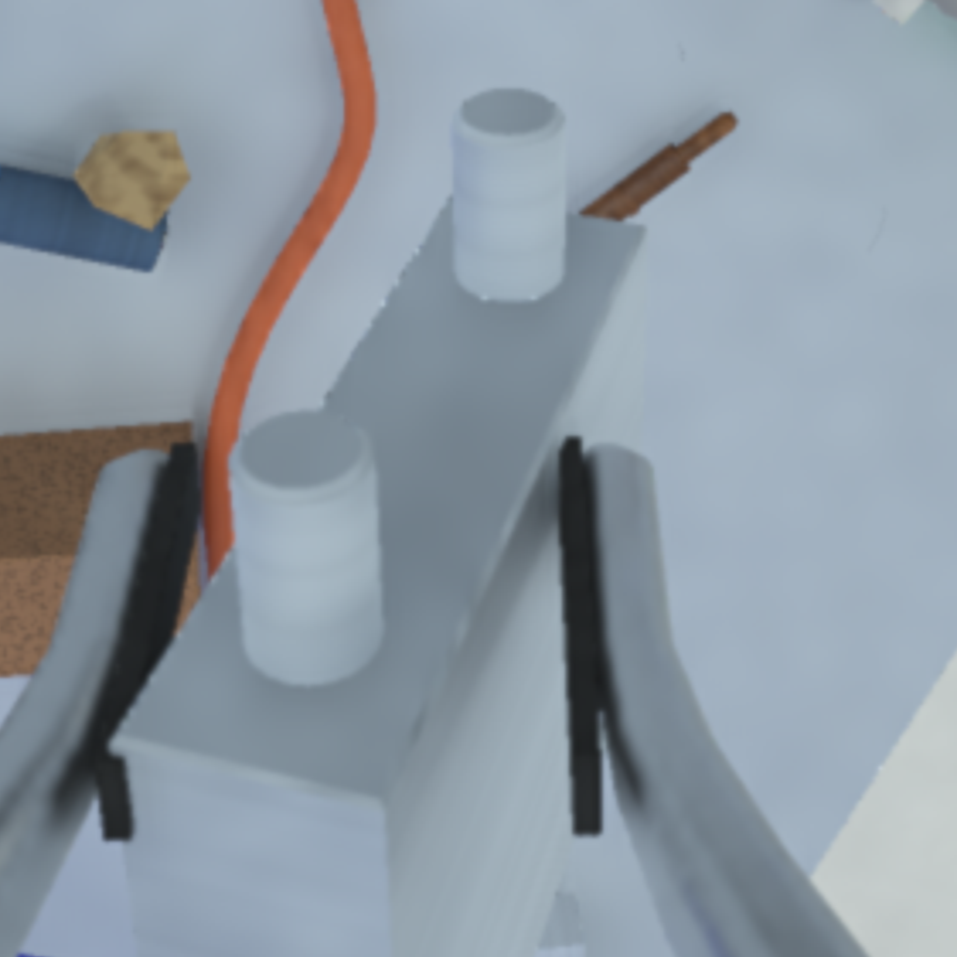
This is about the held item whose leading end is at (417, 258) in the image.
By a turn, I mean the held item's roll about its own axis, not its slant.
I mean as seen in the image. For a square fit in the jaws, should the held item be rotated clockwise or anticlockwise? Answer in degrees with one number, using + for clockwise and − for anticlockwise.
-17
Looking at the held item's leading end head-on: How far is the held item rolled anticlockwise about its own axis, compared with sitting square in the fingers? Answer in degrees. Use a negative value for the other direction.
-17
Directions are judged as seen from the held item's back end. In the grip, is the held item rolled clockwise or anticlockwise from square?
anticlockwise
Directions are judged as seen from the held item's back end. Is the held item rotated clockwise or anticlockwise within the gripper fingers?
anticlockwise
